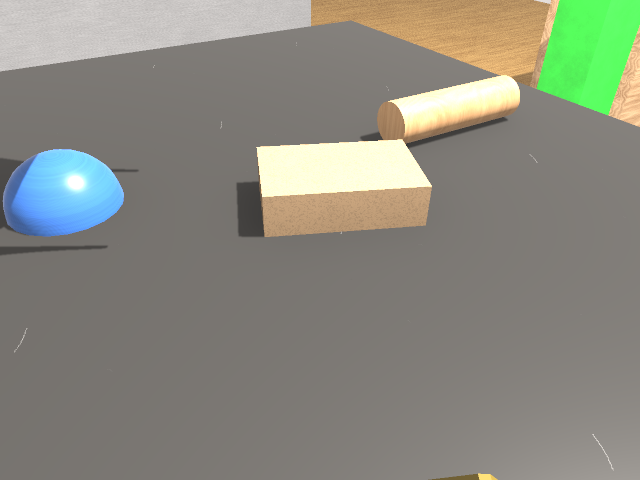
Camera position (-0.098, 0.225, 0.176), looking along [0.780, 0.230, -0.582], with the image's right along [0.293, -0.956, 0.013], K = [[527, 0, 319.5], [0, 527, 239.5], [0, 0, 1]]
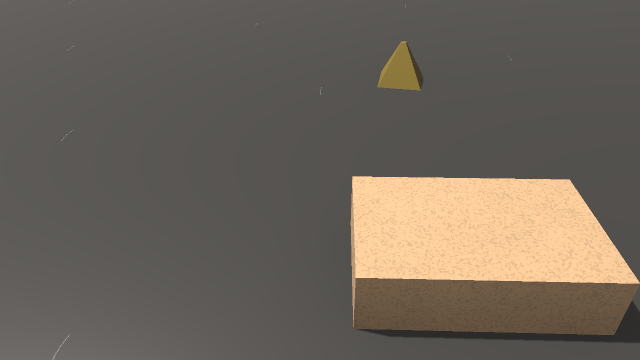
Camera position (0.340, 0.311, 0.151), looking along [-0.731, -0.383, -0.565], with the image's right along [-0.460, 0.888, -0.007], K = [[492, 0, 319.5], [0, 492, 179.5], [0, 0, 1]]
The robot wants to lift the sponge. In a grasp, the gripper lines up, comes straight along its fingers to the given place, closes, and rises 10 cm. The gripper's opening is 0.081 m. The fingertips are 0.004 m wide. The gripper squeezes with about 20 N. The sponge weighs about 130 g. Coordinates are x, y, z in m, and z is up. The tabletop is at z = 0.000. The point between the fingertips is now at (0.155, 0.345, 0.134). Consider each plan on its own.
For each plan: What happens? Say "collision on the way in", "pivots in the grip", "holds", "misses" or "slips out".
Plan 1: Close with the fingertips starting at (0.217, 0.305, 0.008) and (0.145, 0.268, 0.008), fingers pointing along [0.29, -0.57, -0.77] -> holds
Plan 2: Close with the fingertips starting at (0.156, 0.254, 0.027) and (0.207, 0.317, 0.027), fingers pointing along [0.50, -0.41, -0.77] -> slips out
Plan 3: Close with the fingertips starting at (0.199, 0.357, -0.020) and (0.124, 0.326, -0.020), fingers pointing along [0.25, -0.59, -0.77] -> collision on the way in
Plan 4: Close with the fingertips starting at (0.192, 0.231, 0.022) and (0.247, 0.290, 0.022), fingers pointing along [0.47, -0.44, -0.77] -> slips out
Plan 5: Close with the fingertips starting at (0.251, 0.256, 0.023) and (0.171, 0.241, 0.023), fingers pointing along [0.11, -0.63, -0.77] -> collision on the way in
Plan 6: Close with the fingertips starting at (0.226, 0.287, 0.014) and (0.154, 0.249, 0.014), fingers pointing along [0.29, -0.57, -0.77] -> holds
